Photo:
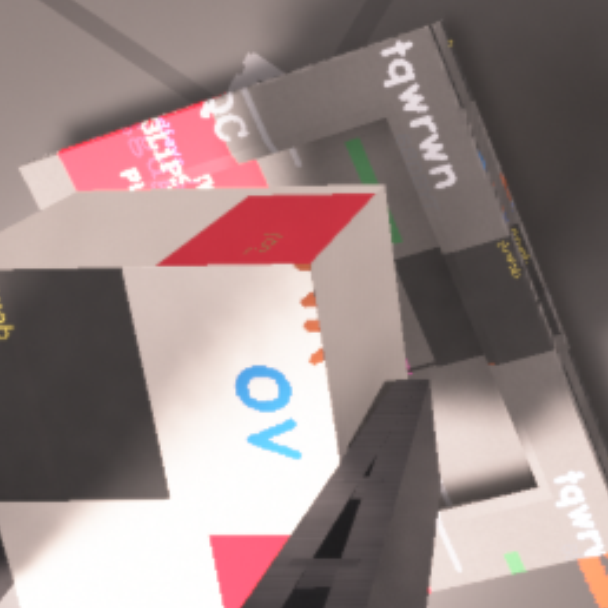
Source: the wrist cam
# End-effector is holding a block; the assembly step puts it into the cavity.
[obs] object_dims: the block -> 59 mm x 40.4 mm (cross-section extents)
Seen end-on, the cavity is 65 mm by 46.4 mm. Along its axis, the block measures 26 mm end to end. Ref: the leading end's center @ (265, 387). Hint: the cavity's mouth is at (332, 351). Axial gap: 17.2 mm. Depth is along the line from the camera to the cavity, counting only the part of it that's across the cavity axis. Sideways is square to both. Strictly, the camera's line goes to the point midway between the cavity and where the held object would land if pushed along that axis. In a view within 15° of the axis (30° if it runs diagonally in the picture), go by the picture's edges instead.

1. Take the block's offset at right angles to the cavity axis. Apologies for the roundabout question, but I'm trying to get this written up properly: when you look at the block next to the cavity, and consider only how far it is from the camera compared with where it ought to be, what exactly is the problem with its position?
It's too close to the camera

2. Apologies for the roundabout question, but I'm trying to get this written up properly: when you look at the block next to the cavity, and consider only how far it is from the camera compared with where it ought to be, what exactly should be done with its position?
Move it farther from the camera

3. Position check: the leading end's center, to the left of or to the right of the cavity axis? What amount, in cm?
0.4 cm left

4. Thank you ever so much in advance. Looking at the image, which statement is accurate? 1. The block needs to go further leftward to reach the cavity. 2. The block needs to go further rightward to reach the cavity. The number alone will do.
2

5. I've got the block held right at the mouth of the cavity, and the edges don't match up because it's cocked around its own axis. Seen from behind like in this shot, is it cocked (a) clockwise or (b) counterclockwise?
a
